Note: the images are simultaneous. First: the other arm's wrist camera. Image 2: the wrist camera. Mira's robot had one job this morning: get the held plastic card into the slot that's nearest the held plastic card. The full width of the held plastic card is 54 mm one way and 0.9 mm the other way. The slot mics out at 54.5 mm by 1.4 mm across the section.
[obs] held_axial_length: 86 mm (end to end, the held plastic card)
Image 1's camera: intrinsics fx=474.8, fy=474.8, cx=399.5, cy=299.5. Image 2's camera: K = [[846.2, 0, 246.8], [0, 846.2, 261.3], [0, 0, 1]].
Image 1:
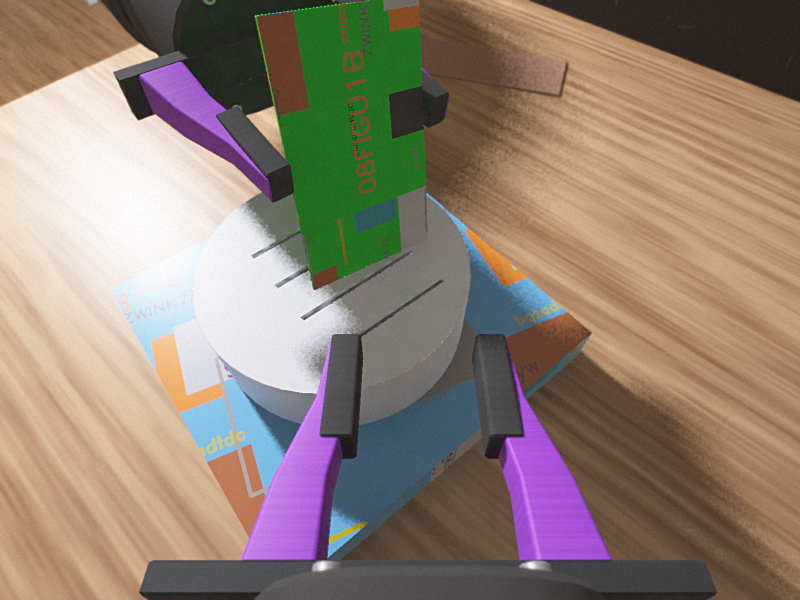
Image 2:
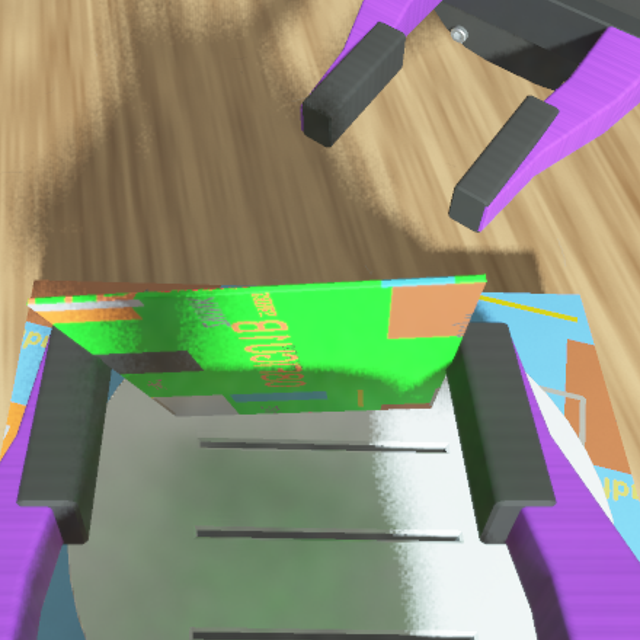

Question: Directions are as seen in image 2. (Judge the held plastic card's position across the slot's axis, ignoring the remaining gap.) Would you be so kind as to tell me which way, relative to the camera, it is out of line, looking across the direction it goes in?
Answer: Away from the camera
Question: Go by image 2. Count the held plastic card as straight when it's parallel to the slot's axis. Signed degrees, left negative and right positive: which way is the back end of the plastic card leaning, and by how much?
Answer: -5°
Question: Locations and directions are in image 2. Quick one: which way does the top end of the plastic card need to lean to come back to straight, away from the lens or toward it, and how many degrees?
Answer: Away from the lens, 20°
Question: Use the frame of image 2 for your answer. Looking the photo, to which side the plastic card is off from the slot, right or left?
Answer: Left
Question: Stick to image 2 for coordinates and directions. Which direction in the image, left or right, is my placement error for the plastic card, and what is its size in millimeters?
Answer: Left, 6.4 mm
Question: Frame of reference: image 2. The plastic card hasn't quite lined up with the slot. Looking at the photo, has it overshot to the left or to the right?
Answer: It has overshot to the left.
